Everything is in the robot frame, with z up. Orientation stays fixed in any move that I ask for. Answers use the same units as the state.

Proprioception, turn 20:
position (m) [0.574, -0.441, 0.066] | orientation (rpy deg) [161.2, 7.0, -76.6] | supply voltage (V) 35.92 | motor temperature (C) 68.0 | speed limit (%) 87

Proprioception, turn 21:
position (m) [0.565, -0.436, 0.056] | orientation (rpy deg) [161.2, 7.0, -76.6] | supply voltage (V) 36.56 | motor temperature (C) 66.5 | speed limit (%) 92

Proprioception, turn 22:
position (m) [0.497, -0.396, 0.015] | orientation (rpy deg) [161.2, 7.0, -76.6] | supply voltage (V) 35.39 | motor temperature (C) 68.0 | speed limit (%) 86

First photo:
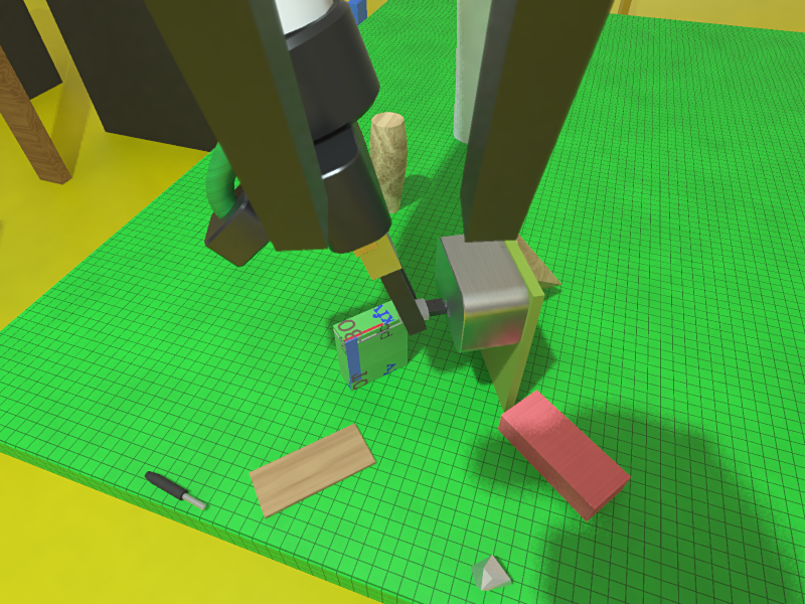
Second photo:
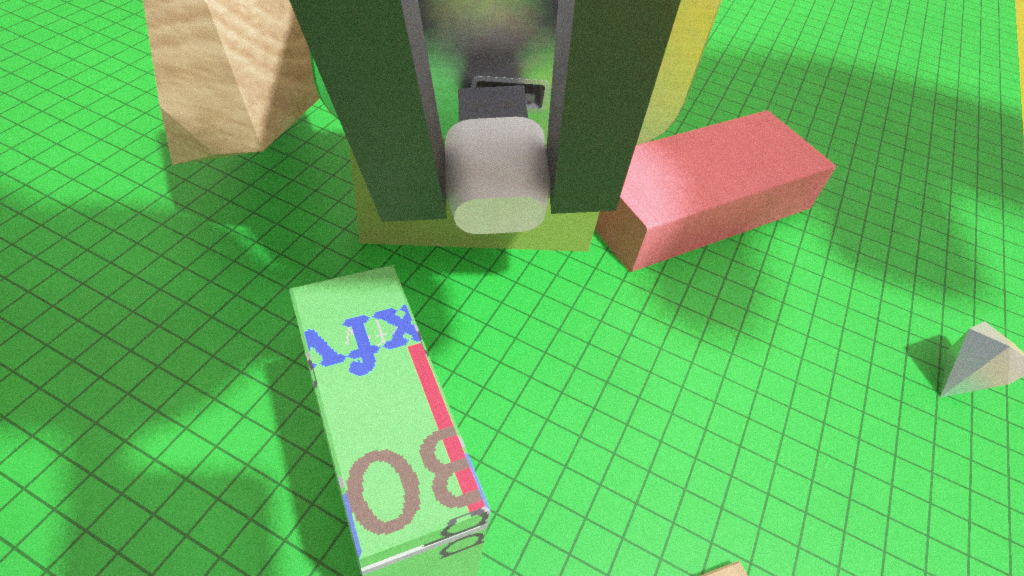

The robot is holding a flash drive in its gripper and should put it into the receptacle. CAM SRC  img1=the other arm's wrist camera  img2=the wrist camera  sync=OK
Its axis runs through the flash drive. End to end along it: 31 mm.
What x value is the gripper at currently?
0.497
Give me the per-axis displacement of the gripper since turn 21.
[-0.068, 0.040, -0.041]
